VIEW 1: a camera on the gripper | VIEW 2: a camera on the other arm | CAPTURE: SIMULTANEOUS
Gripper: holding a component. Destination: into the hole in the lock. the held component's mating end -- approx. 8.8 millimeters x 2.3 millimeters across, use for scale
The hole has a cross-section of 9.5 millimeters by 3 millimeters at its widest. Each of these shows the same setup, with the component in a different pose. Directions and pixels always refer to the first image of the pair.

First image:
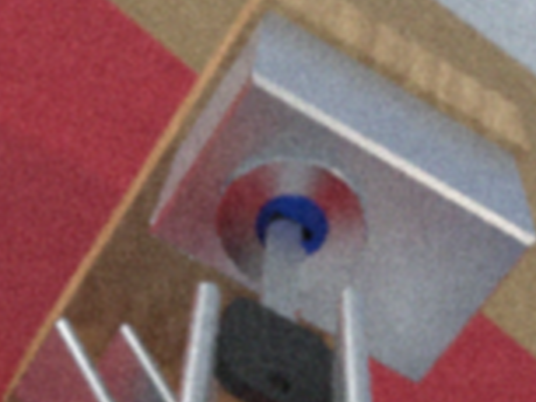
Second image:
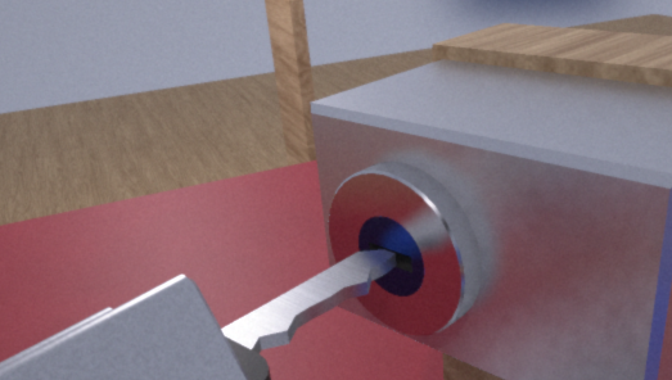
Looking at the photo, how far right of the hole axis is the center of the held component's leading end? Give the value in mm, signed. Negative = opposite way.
0.1
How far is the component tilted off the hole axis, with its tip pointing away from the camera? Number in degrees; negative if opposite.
0
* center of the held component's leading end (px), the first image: [292, 227]

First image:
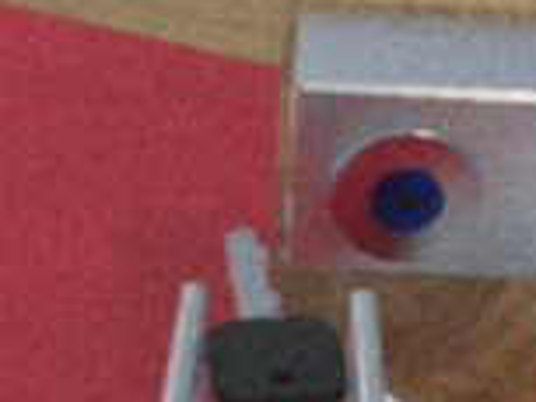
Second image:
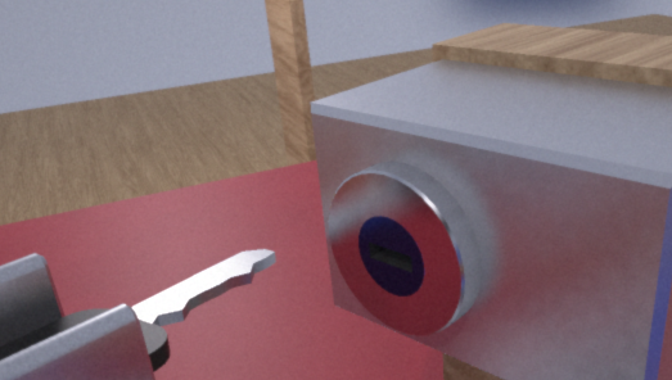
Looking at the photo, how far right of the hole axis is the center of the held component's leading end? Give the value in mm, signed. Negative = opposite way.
-31.8
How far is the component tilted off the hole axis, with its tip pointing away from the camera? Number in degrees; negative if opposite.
4
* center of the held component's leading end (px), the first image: [245, 233]

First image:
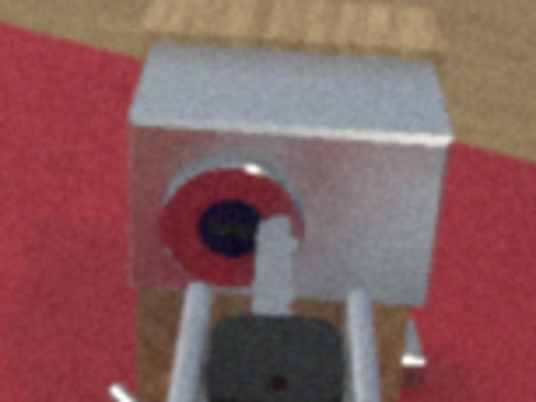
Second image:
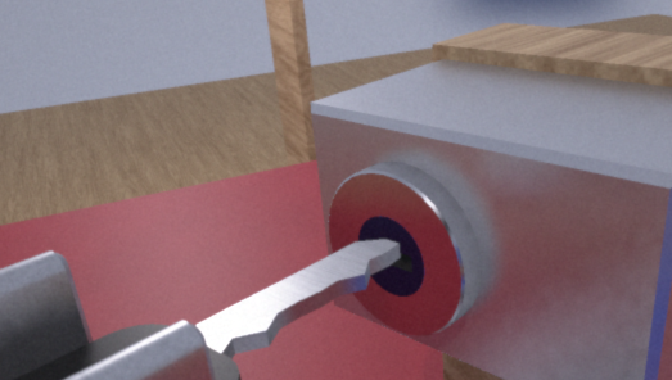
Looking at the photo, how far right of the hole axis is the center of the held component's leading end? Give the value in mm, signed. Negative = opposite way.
10.0
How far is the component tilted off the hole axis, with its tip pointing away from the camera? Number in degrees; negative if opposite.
1
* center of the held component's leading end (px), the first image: [281, 221]
